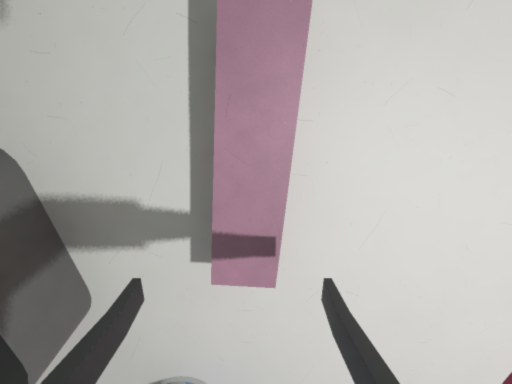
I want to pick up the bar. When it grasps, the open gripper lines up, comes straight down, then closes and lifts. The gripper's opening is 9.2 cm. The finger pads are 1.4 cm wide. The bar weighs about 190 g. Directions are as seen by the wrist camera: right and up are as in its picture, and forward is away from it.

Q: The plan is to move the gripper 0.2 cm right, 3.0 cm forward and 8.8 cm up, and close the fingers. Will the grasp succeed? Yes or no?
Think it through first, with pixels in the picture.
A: Open fingertips: (166, 129) and (313, 130)
Their height above the table: 0.8 cm
Way in: clear.
The fingers overlap it by 2.0 cm from their tips.
Width at the pads: 4.4 cm
Once gripped, the pads press on it head-on.
Weight: about 190 g
Center of mass: (252, 162), 1.9 cm horizontally from the middle of where it's gripped
The pads can hold that.
Answer: Yes

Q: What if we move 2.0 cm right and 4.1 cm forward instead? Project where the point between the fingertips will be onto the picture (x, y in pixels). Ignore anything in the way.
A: (268, 266)

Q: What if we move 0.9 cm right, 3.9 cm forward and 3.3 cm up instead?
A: (252, 218)
